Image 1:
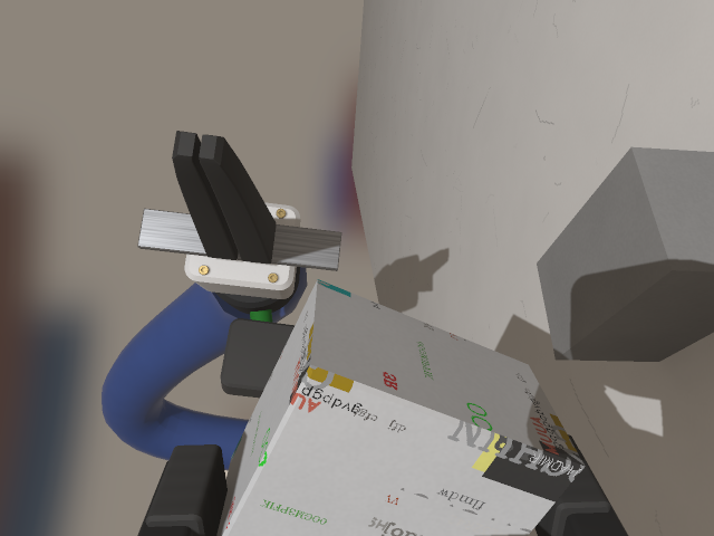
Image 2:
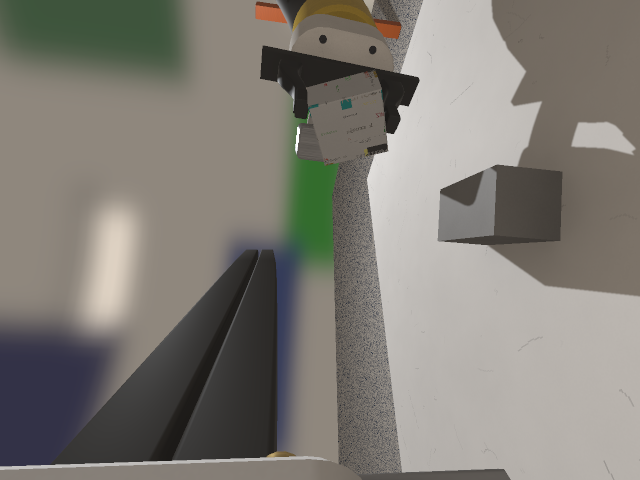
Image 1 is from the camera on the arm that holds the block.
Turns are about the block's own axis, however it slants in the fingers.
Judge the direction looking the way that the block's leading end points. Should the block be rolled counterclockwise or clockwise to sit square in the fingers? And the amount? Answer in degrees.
counterclockwise, 26 degrees

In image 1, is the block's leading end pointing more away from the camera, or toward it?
away

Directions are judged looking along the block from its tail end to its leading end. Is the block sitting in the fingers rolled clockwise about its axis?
yes
